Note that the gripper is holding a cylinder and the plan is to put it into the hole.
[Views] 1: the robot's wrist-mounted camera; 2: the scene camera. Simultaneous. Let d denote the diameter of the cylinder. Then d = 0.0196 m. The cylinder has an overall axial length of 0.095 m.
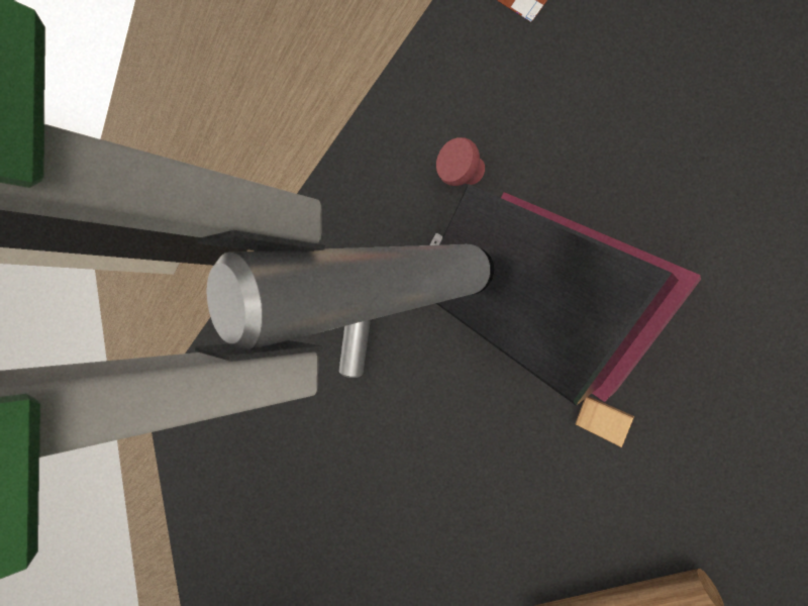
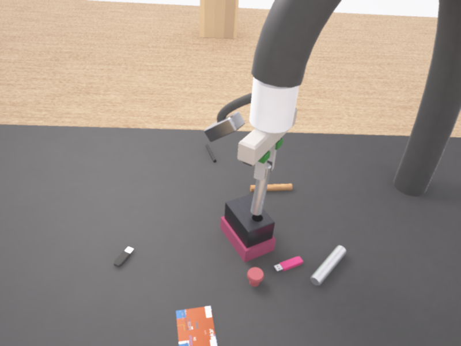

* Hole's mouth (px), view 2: (257, 217)
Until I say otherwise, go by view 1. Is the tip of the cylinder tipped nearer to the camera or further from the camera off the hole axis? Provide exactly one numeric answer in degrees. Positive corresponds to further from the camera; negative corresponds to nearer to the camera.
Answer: +1.9
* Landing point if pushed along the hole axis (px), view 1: (481, 271)
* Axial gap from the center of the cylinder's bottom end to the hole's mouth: 10 mm
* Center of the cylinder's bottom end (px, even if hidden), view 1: (469, 269)
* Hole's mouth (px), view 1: (472, 270)
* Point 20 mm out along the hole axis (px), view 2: (258, 209)
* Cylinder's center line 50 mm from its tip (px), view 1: (384, 281)
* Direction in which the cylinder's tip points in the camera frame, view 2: [-0.13, 0.86, 0.49]
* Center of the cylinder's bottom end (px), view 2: (255, 212)
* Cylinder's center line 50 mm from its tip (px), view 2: (260, 188)
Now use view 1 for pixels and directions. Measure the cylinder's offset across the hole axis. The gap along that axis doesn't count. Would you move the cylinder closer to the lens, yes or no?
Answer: No
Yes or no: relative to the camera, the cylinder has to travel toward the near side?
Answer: No
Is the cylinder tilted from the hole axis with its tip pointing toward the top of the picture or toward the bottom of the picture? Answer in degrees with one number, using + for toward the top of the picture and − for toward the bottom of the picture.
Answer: +8.4
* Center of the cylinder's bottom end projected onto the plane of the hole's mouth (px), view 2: (255, 216)
